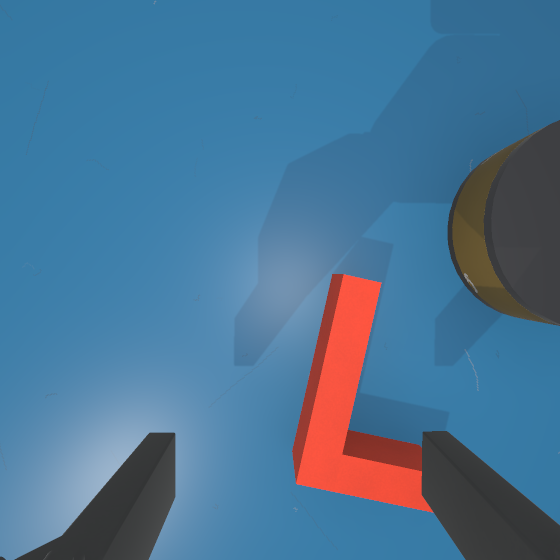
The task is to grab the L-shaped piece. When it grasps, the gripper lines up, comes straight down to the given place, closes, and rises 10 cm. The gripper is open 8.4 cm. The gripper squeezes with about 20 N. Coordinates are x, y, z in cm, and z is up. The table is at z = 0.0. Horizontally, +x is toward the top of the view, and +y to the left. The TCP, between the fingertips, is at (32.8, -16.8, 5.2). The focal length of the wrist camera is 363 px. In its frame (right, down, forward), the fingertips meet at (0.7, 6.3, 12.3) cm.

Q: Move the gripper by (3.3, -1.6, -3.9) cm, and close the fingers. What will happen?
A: It's held firmly, and lifts cleanly.
